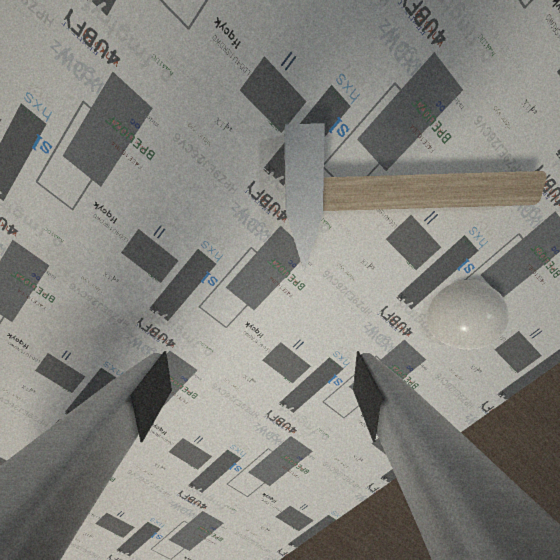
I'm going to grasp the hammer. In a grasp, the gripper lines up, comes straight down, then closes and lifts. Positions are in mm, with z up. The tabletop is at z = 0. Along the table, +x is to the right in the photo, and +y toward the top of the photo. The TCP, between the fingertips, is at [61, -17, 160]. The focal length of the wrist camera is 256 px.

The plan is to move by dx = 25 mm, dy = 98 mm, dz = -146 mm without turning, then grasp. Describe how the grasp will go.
It's held firmly, and lifts cleanly.
